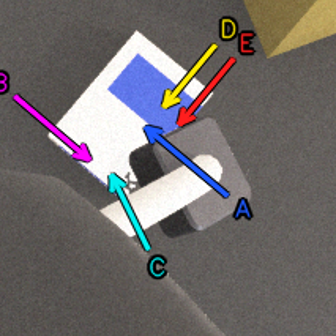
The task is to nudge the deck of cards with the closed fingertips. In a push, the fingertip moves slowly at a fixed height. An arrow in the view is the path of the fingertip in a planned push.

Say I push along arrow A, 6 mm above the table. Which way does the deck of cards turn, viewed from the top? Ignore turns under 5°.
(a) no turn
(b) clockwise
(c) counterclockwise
a
